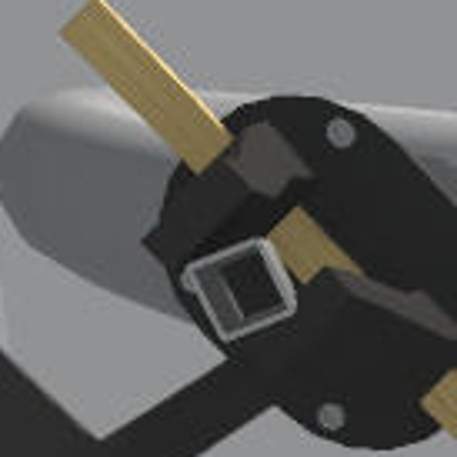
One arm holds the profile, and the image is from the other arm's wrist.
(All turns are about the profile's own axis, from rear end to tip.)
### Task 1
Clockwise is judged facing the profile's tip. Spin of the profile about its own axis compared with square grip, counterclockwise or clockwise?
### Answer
Clockwise
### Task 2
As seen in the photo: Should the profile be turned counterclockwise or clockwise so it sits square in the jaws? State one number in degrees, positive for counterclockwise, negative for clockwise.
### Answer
20
